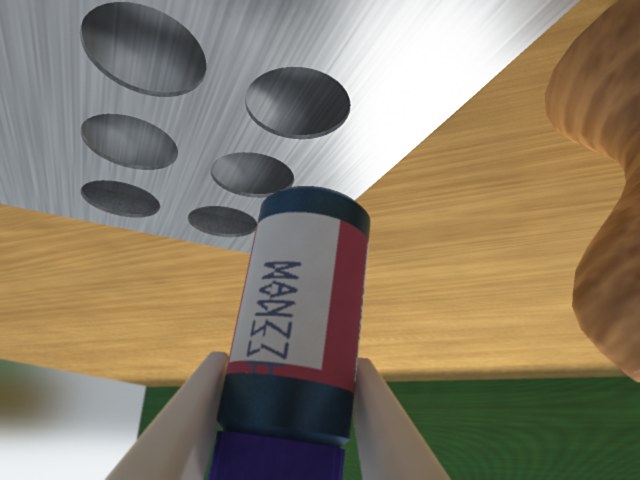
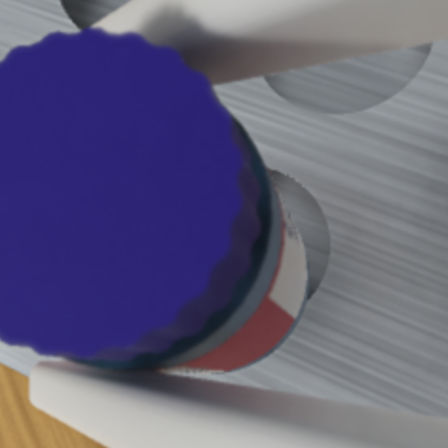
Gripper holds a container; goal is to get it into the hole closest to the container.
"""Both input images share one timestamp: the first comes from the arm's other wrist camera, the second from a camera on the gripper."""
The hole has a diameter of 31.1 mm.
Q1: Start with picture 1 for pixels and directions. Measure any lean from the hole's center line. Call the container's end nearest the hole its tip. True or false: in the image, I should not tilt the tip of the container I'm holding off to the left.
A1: False

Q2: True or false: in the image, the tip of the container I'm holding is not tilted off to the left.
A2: True

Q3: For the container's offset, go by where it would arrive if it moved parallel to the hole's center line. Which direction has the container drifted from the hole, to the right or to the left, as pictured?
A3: It has drifted to the right.

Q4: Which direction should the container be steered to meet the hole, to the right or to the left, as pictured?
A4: It should be steered to the left.
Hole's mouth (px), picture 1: (297, 106)
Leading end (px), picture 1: (316, 211)
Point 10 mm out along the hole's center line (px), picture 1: (296, 134)
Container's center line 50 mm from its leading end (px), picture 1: (286, 409)
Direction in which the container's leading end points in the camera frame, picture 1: [0.13, -0.90, 0.41]
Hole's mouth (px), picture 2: (242, 246)
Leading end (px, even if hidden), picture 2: (210, 279)
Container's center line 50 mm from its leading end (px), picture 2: (126, 225)
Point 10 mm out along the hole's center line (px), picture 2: (234, 244)
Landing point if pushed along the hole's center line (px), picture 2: (240, 280)
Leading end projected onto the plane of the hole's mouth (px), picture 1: (319, 108)
